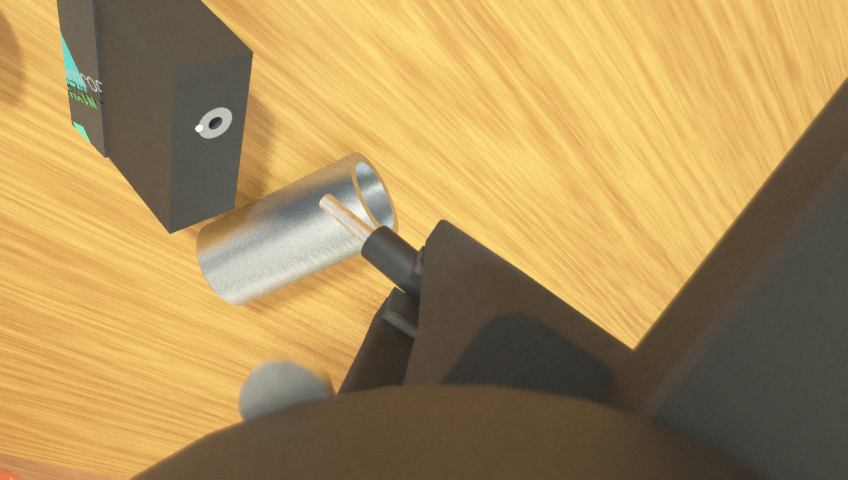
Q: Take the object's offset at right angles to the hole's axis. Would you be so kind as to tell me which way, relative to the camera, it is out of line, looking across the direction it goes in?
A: Toward the camera
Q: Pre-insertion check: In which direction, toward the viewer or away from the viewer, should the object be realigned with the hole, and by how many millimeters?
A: Away from the viewer, 3 mm
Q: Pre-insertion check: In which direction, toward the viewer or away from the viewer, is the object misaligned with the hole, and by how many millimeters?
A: Toward the viewer, 3 mm
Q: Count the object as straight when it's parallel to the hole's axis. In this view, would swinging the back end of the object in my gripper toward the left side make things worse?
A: No
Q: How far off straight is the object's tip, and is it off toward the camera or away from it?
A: 2°, away from the camera
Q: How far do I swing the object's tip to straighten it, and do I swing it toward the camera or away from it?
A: 2°, toward the camera
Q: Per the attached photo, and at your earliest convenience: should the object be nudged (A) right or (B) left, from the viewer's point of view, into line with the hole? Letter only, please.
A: B
